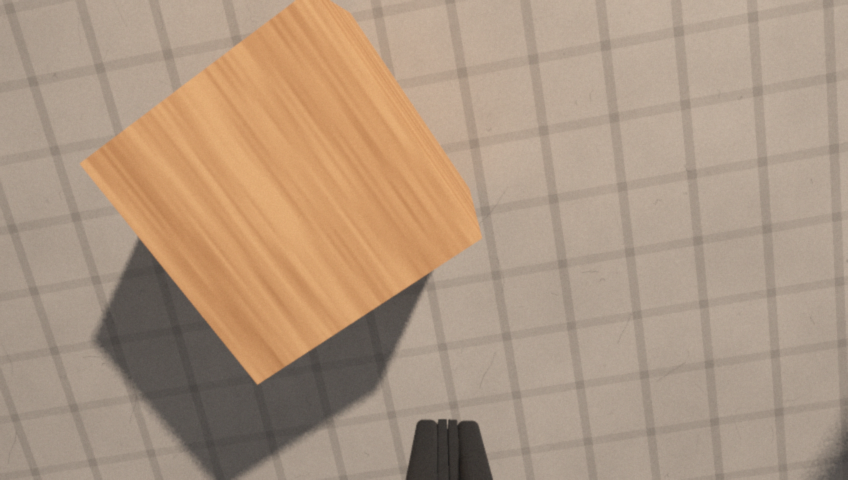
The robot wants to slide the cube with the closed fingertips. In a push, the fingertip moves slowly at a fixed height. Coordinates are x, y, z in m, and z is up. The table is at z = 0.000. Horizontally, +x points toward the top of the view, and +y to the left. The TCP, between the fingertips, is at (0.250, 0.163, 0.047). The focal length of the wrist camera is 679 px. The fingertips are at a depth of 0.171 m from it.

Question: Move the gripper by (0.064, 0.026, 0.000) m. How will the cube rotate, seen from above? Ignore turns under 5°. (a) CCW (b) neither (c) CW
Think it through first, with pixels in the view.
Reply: The push goes from (447, 434) to (335, 183).
In the view, it goes mostly up.
The center of mass is at (308, 178). Projected to the push's height, it's at (295, 189).
The push's line passes right of the center of mass.
Pushing up, right of the center of mass, turns it counterclockwise.
Answer: a

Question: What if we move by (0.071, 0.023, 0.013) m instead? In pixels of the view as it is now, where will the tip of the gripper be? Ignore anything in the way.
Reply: (338, 159)

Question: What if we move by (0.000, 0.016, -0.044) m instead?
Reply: (393, 361)

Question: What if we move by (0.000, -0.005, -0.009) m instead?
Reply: (465, 417)

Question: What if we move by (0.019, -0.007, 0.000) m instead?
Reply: (475, 363)
